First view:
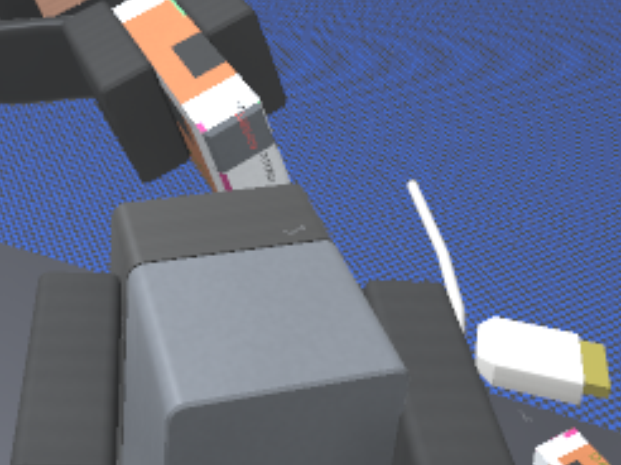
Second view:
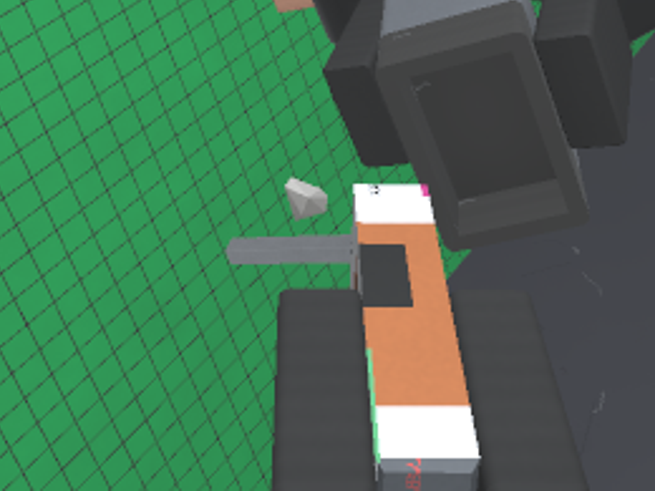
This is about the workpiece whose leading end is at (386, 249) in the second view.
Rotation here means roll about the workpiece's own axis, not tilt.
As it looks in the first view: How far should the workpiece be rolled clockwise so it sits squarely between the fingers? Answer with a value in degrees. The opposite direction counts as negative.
0.0

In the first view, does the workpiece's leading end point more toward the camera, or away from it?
toward

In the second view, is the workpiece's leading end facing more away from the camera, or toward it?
away

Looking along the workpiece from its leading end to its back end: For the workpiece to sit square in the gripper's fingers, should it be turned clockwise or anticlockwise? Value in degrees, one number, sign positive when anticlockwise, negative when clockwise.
0.0
